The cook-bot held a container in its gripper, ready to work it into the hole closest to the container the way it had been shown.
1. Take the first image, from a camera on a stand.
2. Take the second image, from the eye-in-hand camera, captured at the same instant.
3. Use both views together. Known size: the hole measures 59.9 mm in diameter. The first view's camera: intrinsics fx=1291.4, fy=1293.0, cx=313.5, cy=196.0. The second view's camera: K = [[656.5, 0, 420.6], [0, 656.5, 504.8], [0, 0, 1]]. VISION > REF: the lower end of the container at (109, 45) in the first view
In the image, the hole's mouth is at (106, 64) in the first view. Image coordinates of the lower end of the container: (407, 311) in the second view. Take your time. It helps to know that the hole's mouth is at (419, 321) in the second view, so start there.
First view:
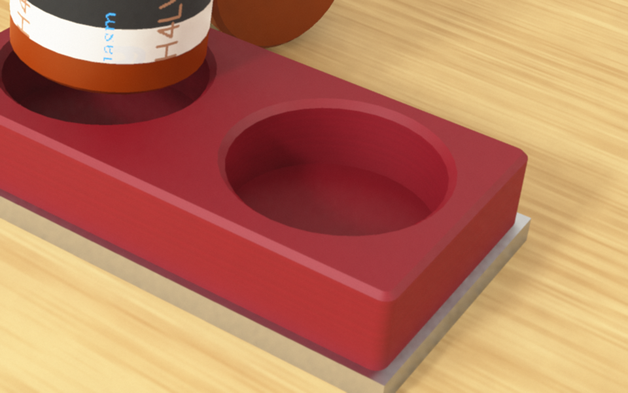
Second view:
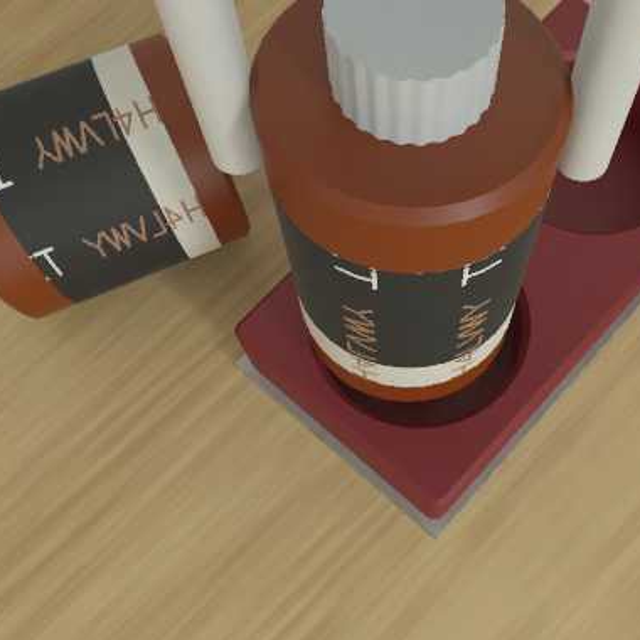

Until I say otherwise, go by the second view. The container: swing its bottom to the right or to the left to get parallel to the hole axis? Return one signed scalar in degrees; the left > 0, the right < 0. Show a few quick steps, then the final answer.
Bottom at (407, 311)
50 mm back along its center line: (410, 179)
If it were straight, that would be at (406, 195)
The difference has a component of 2.8 px to the right
At about 4.87 px/mm, that's 2.8 / 4.87 = 0.6 mm
Its upper end leans asin(0.6 / 50) = 1° that way, so its bottom points to the left
Answer: -1
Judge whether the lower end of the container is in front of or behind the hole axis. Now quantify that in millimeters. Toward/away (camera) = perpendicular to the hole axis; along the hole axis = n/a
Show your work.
The second view: bottom at (407, 311), hole at (419, 321)
The first view: bottom at (109, 45), hole at (106, 64)
Let g be the gap along the axis, d the offset away from the second view's camera, and s the offset to the right in the second view
s ≈ -3.6 mm
In the second view it looks 2.5 mm out along the axis: 0.44 g + 0.9 d + 0.02 s = 2.5
In the first view it looks 5.5 mm out along the axis: 0.86 g - 0.51 s = 5.5
Solving: g = 4.3 mm, d = 0.8 mm
Answer: 0.8 mm behind
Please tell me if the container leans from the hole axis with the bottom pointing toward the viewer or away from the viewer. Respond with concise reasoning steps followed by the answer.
Bottom at (407, 311)
50 mm back along its center line: (410, 179)
If it were straight, that would be at (406, 195)
The difference has a component of 16.7 px away from the viewer
At about 4.37 px/mm, that's 16.7 / 4.37 = 3.8 mm
Its upper end leans asin(3.8 / 50) = 4° that way, so its bottom points toward the viewer
Answer: Toward
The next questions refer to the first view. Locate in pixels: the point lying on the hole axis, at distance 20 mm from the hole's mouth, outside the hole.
(105, 3)
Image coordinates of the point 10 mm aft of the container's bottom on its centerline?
(111, 15)
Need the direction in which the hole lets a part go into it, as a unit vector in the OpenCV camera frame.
[-0.07, 0.81, 0.59]
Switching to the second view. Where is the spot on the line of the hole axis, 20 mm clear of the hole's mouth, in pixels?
(421, 285)
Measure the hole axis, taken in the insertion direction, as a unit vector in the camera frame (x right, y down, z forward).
[-0.02, 0.18, 0.98]
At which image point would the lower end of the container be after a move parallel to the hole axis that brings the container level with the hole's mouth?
(407, 318)
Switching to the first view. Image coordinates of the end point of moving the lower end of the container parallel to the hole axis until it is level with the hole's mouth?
(109, 58)
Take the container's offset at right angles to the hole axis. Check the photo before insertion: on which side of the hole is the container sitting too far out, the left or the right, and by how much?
The right, 0.8 mm
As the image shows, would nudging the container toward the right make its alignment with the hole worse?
Yes
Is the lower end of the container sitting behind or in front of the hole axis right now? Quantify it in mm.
3.6 mm behind
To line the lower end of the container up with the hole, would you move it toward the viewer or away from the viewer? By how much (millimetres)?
3.6 mm toward
